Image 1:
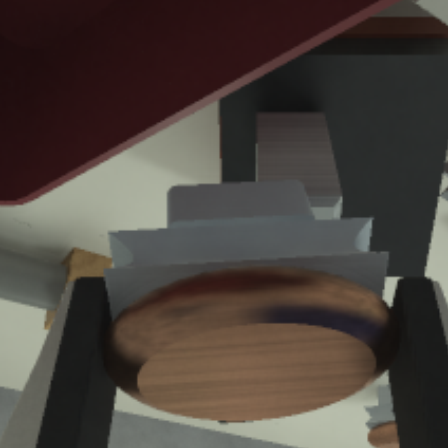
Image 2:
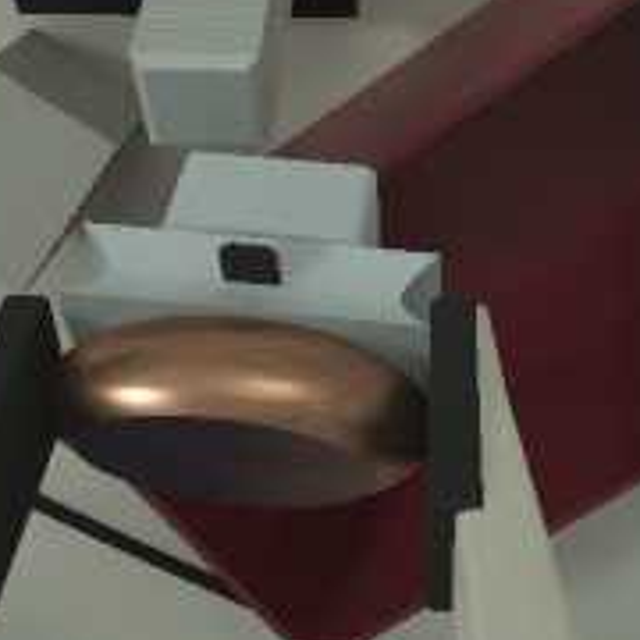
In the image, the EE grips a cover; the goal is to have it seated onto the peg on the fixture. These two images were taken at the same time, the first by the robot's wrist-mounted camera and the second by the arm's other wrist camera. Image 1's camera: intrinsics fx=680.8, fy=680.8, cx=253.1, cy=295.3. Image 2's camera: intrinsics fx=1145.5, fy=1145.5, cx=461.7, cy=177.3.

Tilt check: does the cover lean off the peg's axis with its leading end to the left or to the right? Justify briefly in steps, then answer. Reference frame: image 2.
Leading end at (288, 221)
30 mm back along its center line: (248, 374)
If it were straight, that would be at (270, 376)
The difference has a component of 21.6 px to the left
At about 6.91 px/mm, that's 21.6 / 6.91 = 3.1 mm
Its rear end leans asin(3.1 / 30) = 6° that way, so its leading end points to the right
=> Right
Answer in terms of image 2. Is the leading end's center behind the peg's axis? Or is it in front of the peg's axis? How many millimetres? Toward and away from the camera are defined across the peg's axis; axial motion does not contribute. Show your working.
Image 2: leading end at (288, 221), peg at (201, 108)
Image 1: leading end at (236, 240), peg at (298, 236)
Let g be the gap along the axis, d the offset away from image 2's camera, and s the offset to the right in image 2
s ≈ 17.1 mm
In image 2 it looks 15.2 mm out along the axis: 0.7 g + 0.71 d - 0.04 s = 15.2
In image 1 it looks -0.5 mm out along the axis: 0.53 g - 0.8 d - 0.29 s = -0.5
Solving: g = 17.0 mm, d = 5.7 mm
=> Behind, 5.7 mm
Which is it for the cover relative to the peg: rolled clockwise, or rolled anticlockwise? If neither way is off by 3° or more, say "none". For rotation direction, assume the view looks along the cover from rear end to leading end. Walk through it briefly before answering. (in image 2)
Across its leading end, its midline runs from (199, 213) to (379, 229)
Matched to the peg, that would run from (199, 213) to (379, 229)
So it's rolled about 0°
=> none
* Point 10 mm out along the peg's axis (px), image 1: (301, 257)
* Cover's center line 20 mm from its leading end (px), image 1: (245, 292)
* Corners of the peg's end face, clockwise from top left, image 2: (140, 69), (246, 70), (257, 144), (158, 143)
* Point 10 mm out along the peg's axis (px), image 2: (192, 150)
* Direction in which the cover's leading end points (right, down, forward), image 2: [0.09, -0.72, 0.69]
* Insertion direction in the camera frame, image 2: [-0.01, -0.73, 0.68]
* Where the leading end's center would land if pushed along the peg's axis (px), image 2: (297, 147)
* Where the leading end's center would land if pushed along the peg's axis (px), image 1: (238, 204)
